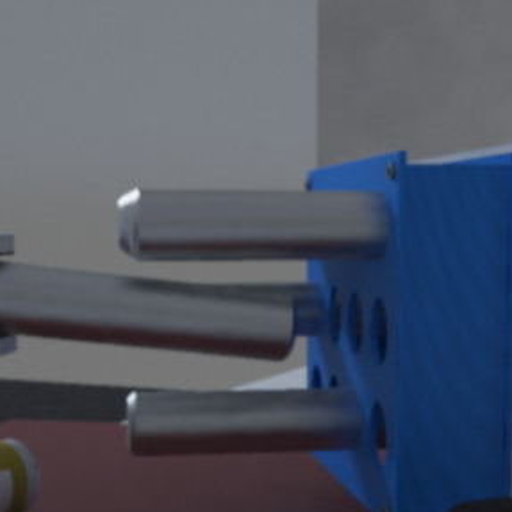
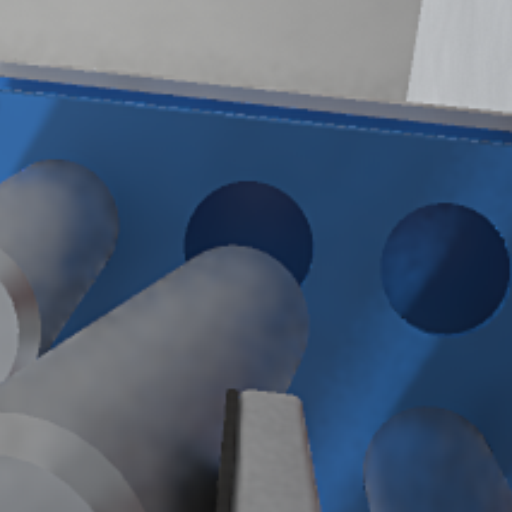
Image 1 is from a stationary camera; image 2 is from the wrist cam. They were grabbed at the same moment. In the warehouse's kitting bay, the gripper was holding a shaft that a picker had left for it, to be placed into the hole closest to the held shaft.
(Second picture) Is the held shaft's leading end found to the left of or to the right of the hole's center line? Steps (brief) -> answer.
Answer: Tip at [237, 319], hole at [248, 246]
Gap along the axis ≈ 26.2 mm
Pushed straight in, it lands at [240, 282]
Its miss has a component of 8.1 px to the left
Scale that way ≈ 6.17 px/mm
Offset = 8.1 / 6.17 = 1.3 mm
=> Left

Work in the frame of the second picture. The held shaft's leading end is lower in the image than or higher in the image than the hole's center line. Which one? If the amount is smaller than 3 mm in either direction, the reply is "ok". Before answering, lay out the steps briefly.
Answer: Tip at [237, 319], hole at [248, 246]
Gap along the axis ≈ 26.2 mm
Pushed straight in, it lands at [240, 282]
Its miss has a component of 35.7 px toward the bottom of the picture
Scale that way ≈ 6.33 px/mm
Offset = 35.7 / 6.33 = 5.6 mm
=> Lower

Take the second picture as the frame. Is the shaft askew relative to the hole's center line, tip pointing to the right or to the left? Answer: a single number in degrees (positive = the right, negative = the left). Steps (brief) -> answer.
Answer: Tip at [237, 319]
50 mm back along its center line: [170, 395]
If it were straight, that would be at [226, 431]
The difference has a component of 55.7 px to the left
At about 9.66 px/mm, that's 55.7 / 9.66 = 5.8 mm
Its back end leans asin(5.8 / 50) = 7° that way, so its tip points to the right
=> 7

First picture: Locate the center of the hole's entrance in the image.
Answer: [378, 331]

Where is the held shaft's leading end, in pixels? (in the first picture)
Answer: [290, 328]

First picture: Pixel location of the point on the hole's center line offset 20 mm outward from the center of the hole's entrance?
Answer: [314, 332]

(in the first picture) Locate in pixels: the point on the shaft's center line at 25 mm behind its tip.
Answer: [209, 319]

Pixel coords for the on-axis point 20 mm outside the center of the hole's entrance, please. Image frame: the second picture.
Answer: [246, 270]

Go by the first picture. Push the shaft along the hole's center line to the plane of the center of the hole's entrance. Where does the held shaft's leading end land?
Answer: [374, 327]

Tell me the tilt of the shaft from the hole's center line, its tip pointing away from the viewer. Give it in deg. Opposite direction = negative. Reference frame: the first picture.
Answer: 4

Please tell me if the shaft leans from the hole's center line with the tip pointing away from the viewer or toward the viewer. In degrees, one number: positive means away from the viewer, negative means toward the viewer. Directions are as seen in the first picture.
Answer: 4

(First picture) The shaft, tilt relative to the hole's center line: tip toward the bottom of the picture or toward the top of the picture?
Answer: Down
